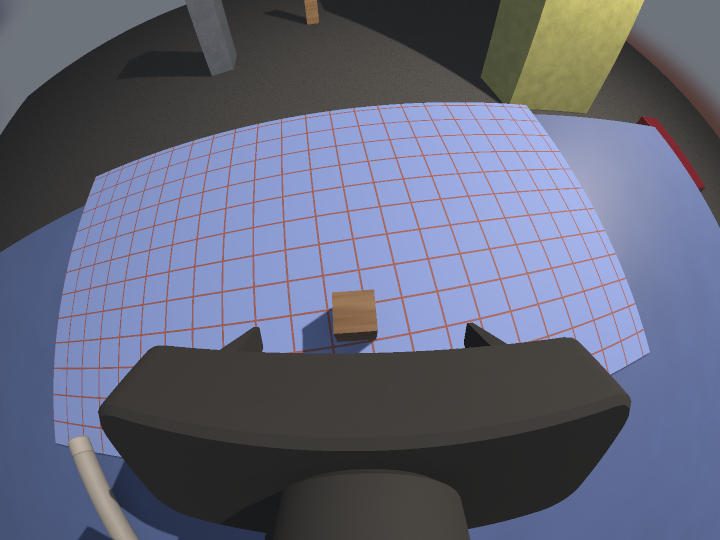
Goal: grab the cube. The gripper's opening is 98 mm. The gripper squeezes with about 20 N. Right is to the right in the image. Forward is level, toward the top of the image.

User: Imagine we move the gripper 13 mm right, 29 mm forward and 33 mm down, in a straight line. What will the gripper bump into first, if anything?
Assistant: The table
